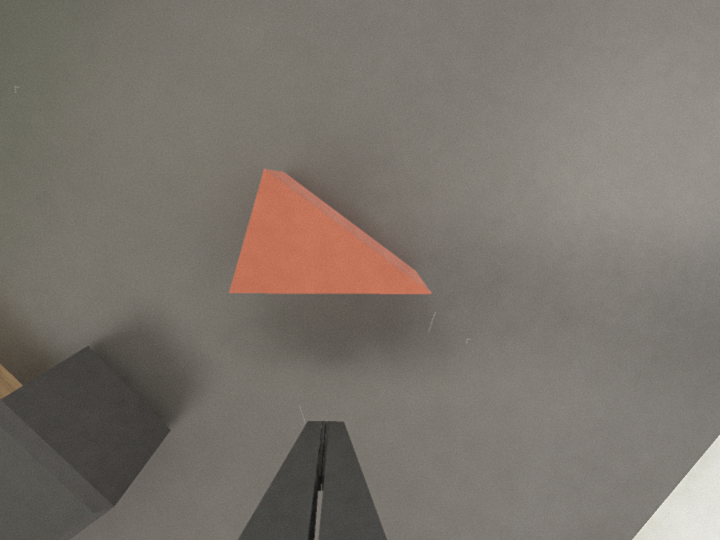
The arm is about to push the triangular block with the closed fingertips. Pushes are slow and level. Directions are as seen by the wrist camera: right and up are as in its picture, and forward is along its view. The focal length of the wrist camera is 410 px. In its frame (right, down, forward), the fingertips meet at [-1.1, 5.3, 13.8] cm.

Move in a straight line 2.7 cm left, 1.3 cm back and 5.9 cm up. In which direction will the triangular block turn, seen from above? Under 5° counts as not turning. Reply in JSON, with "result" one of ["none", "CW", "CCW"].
{"result": "CW"}

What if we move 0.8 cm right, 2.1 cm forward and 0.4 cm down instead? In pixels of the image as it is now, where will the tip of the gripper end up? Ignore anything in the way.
[350, 417]
